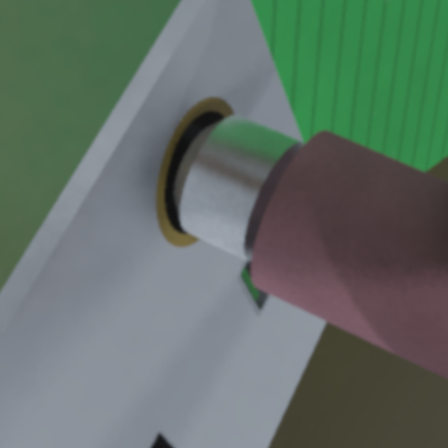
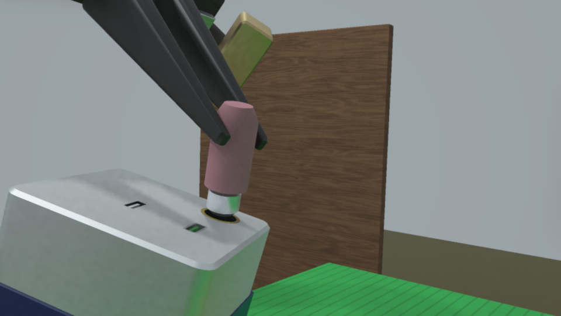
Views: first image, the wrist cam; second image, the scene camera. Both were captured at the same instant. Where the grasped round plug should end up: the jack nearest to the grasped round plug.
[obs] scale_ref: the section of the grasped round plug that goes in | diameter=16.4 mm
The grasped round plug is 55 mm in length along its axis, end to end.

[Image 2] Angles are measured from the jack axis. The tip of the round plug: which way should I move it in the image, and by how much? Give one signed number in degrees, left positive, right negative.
7°

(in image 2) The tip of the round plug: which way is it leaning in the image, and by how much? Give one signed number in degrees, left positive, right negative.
-7°

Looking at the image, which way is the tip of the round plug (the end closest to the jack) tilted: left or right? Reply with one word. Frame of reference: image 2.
right

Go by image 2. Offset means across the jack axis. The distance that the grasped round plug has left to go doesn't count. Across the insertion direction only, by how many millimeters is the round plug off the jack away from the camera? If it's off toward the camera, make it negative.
+3.0 mm

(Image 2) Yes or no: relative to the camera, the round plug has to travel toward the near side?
Yes

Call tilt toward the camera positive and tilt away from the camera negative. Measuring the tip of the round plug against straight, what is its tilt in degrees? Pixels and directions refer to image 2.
-8°

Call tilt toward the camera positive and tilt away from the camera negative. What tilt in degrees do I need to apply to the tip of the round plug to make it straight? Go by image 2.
+8°

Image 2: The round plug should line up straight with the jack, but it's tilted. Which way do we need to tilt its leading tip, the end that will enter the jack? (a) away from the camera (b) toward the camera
b
